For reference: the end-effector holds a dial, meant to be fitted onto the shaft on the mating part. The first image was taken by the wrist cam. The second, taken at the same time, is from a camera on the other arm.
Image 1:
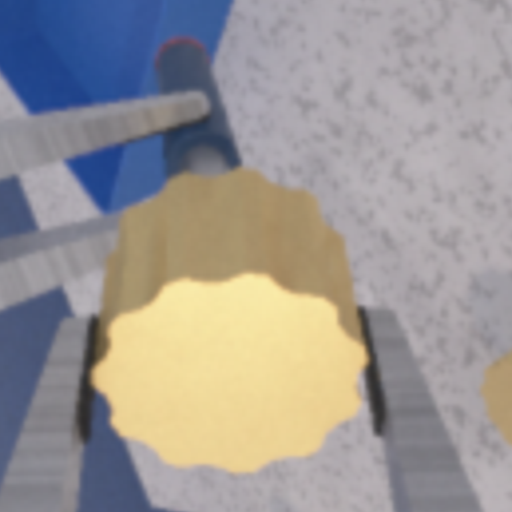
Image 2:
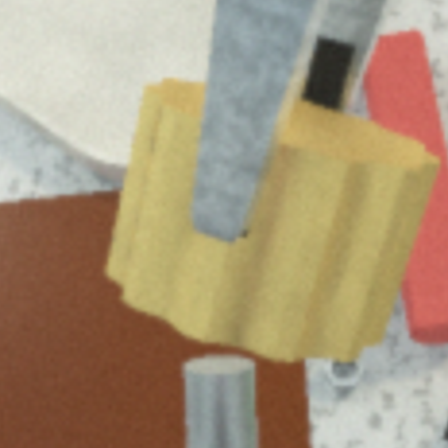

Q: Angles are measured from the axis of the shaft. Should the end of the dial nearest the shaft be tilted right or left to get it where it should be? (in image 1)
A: left

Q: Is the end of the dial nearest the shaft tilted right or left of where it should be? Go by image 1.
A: right

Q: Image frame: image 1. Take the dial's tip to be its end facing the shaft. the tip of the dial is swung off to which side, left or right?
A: right

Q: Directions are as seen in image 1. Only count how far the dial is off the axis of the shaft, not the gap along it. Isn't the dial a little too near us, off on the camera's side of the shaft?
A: No

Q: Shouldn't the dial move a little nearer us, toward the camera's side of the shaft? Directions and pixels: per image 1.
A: Yes

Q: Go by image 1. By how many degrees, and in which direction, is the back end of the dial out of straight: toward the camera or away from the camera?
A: 17°, away from the camera
